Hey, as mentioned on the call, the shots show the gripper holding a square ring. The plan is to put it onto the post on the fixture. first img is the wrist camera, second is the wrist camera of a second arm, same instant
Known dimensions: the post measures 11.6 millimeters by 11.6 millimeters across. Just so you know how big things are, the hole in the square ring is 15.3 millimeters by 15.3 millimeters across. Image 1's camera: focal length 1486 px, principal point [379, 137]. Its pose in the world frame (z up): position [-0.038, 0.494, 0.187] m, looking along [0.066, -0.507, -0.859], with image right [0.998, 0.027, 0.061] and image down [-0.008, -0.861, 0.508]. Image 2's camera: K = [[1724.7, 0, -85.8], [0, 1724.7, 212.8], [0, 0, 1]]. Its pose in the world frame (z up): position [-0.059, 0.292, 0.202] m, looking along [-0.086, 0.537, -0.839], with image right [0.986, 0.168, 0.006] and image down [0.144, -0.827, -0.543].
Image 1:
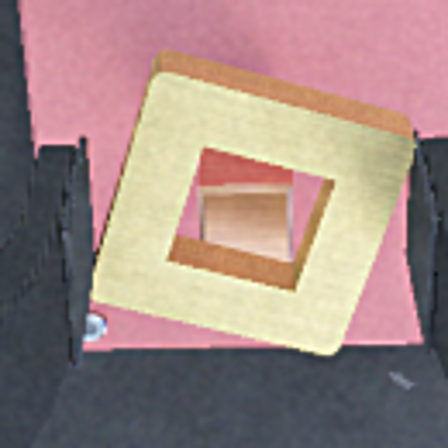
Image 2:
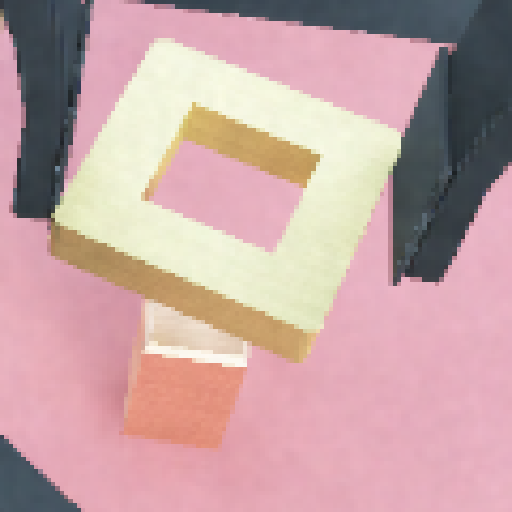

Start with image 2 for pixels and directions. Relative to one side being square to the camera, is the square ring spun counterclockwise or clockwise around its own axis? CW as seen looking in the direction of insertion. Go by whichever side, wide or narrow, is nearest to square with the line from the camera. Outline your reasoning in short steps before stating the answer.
Across its leading end, its midline runs from [98, 159] to [349, 264]
Square to the camera, that would run from [92, 172] to [354, 250]
So it's rolled about 8° clockwise
Answer: Clockwise
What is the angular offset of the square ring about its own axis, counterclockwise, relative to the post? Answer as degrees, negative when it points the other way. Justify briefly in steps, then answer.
Across its leading end, its midline runs from [98, 159] to [349, 264]
Matched to the post, that would run from [88, 190] to [356, 232]
So it's rolled about 18° clockwise
Answer: -18
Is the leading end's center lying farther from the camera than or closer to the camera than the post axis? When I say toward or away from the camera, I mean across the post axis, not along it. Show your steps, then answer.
Image 2: leading end at [221, 211], post at [200, 311]
Image 1: leading end at [249, 193], post at [246, 228]
Let g be the gap along the axis, d the offset away from image 2's camera, and s the offset to the right in image 2
s ≈ -0.8 mm
In image 2 it looks 11.3 mm out along the axis: 0.52 g + 0.86 d = 11.3
In image 1 it looks -4.0 mm out along the axis: 0.56 g - 0.82 d + 0.1 s = -4.0
Solving: g = 6.5 mm, d = 9.2 mm
Answer: Farther
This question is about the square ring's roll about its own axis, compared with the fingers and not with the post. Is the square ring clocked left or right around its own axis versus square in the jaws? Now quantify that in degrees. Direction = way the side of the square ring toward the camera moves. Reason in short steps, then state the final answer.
Across its leading end, its midline runs from [98, 159] to [349, 264]
Square in the fingers, that would run from [88, 190] to [356, 232]
So it's rolled about 18° left
Answer: Left, 18°
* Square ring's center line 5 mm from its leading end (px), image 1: [250, 214]
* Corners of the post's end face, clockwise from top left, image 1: [203, 194], [287, 193], [287, 261], [206, 262]
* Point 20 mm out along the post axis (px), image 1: [243, 328]
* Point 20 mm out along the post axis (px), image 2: [228, 214]
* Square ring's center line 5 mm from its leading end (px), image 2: [229, 184]
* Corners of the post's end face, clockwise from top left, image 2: [159, 266], [248, 279], [242, 357], [151, 343]
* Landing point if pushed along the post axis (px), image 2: [212, 242]
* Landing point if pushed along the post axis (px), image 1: [250, 163]
